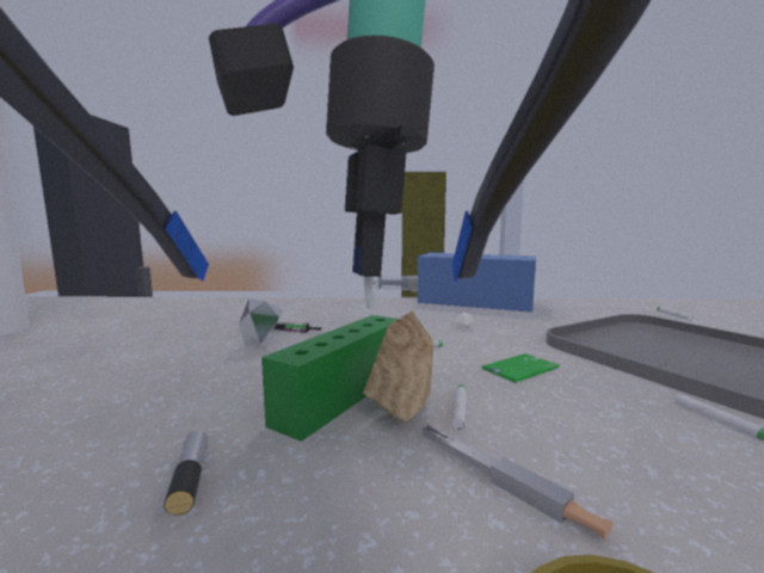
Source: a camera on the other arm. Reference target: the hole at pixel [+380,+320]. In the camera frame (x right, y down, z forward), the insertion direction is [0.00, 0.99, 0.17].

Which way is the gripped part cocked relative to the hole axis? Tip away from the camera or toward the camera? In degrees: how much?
Hard to tell from this view: probably between 16° toward and 17° away. I'd look again from closer, or from another side.
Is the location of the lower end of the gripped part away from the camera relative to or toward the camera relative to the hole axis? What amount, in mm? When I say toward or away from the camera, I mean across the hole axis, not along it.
Unclear from this view: probably between 5.0 mm toward and 9.0 mm away. A closer look or another angle would help.
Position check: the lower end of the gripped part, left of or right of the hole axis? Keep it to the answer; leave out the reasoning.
Left
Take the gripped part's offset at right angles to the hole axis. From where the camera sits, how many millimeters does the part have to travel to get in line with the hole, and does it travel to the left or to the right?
6.7 mm, to the right
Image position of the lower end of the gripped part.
[370, 308]
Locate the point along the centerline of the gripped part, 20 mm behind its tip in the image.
[368, 280]
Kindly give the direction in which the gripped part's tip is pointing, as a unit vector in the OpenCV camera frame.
[0.09, 0.98, 0.18]
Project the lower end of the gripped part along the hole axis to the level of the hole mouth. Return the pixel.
[370, 318]
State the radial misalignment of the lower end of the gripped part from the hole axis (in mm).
8.1 mm
